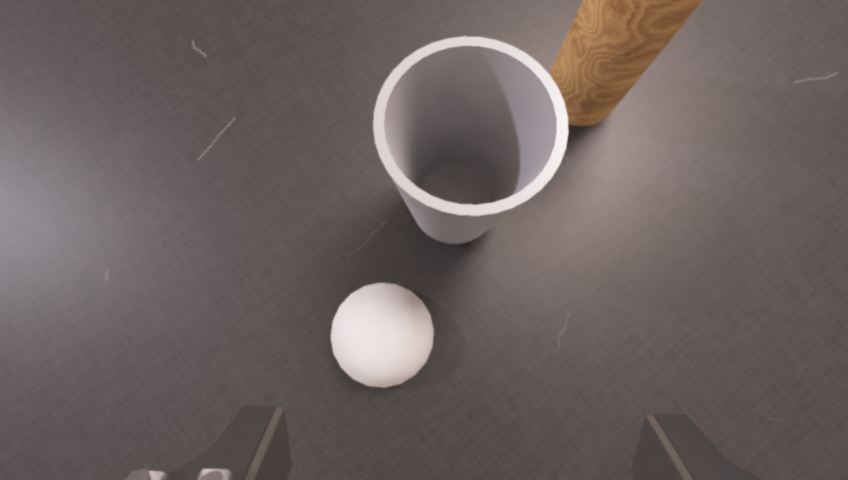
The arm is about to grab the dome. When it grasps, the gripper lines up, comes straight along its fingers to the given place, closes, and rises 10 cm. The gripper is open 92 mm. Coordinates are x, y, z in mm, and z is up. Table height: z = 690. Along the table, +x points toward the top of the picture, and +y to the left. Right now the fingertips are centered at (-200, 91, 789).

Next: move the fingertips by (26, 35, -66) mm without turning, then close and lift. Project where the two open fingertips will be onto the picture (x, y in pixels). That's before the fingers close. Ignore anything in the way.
(256, 337) and (473, 341)

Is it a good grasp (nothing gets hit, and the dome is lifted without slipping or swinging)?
No

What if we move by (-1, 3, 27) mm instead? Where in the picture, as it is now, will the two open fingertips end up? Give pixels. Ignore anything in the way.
(236, 468) and (684, 477)

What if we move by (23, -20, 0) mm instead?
(364, 347) and (699, 353)

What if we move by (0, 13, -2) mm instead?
(243, 434) and (585, 441)

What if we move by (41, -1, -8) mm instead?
(308, 286) and (614, 292)

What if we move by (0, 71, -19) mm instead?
(76, 422) and (375, 429)
